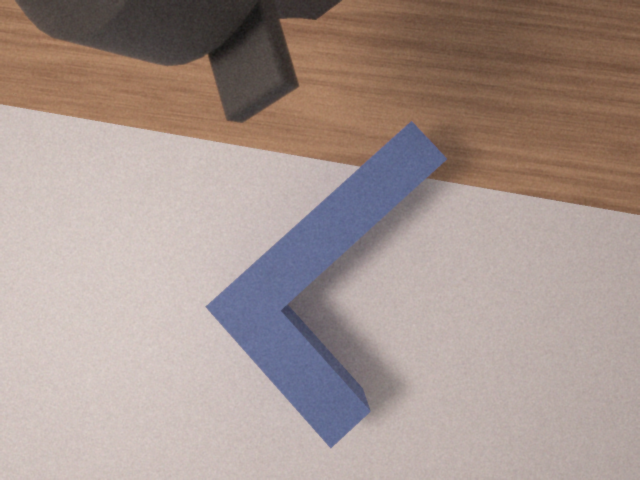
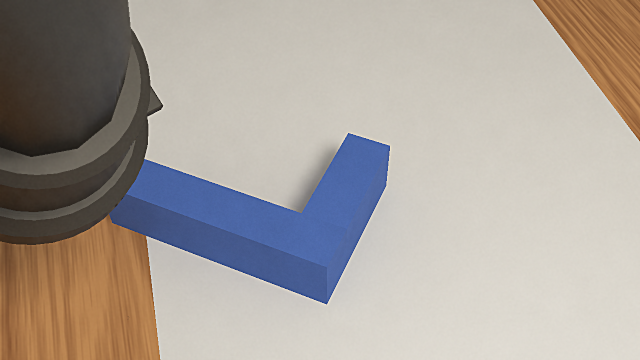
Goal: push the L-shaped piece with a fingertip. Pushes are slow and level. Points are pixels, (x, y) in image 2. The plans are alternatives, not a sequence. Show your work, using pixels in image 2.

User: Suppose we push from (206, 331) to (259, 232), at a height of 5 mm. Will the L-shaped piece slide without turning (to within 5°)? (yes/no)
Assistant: Center of mass: (263, 216)
Looking along the push, its line passes 2 mm left of the center of mass.
That leaves almost no lever to turn it.
Answer: yes

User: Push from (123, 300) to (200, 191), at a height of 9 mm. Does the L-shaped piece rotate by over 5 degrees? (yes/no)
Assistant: Center of mass: (263, 216)
Looking along the push, its line passes 43 mm left of the center of mass.
Pushing on the left turns it clockwise.
Answer: yes

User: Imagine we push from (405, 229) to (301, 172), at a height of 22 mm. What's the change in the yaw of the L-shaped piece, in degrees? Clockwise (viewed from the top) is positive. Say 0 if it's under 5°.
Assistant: Center of mass: (263, 216)
Looking along the push, its line passes 32 mm right of the center of mass.
Pushing on the right turns it counterclockwise.
Answer: -22
